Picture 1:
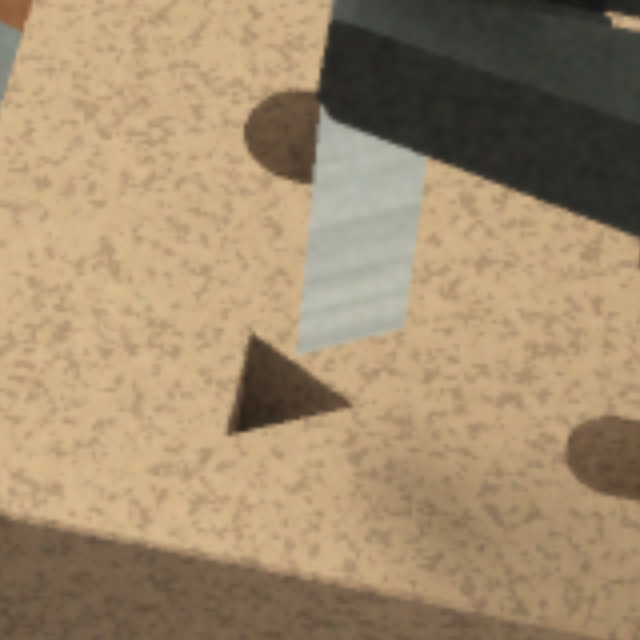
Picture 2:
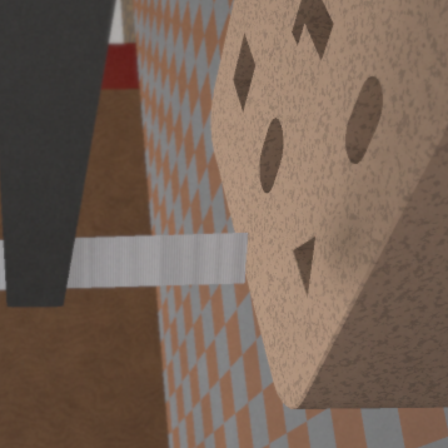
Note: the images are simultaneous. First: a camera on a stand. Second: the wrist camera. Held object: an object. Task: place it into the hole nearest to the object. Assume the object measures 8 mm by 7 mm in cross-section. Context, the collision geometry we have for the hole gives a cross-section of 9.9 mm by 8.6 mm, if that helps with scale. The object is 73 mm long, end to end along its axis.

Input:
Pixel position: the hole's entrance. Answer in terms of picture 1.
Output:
(278, 390)
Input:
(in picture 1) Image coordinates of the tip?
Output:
(338, 319)
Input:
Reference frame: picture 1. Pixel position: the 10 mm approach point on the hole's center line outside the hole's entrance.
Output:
(292, 301)
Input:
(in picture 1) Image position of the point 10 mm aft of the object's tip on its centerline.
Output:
(349, 220)
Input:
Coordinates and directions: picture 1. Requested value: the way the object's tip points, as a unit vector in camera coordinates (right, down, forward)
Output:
[0.02, 0.55, 0.83]
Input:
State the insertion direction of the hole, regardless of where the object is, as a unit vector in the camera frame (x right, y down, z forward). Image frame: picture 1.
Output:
[-0.02, 0.52, 0.85]
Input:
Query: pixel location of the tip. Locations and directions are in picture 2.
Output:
(243, 253)
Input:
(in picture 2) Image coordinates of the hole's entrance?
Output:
(304, 261)
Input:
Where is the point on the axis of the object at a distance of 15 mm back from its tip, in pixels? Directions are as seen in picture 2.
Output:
(144, 256)
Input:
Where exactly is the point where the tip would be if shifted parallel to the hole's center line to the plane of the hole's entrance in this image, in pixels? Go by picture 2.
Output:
(313, 252)
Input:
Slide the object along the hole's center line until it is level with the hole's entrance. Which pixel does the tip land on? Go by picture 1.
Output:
(321, 412)
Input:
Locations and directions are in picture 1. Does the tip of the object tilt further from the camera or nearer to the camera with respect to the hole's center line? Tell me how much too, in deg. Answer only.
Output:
Nearer, 2°
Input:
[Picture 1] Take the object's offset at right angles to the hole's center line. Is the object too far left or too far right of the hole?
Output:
right
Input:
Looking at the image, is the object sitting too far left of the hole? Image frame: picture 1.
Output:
No
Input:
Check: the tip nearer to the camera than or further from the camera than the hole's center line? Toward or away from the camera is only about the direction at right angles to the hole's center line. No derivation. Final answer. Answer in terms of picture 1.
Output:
Nearer
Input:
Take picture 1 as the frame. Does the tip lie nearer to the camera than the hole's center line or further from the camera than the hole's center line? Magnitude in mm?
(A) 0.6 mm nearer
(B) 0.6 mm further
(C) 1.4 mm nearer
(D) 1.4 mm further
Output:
C
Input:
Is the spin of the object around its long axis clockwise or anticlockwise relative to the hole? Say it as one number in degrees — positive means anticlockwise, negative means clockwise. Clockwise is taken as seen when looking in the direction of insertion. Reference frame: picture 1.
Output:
0
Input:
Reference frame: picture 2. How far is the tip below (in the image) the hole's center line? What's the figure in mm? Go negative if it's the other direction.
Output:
-1.3
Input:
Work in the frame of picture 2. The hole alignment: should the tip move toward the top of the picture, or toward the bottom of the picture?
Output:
Down
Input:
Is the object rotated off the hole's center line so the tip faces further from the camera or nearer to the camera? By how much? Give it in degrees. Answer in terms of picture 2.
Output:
Nearer, 3°
